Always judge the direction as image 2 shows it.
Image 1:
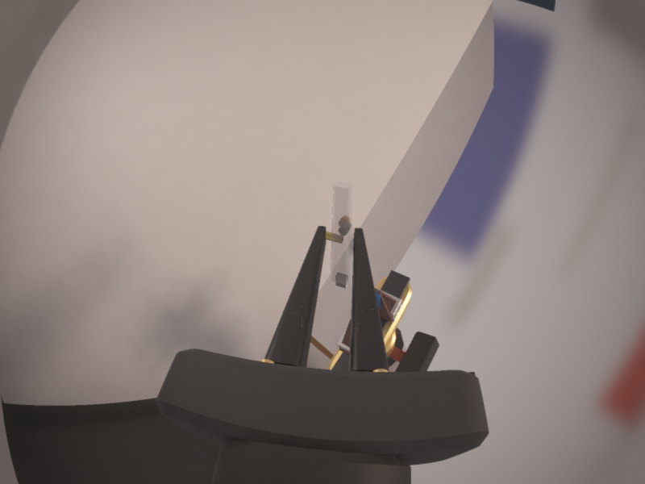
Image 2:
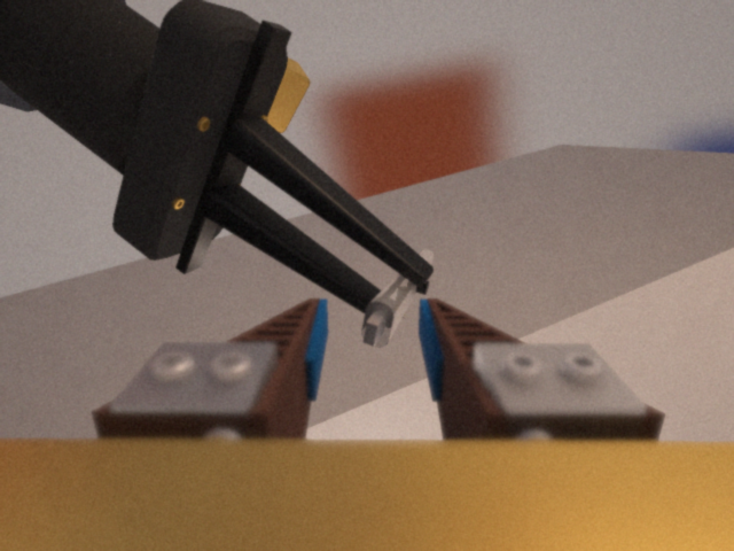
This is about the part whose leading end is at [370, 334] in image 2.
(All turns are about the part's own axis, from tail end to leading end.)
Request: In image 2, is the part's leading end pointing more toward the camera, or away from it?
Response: Toward
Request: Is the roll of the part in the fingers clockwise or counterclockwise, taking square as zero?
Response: Counterclockwise
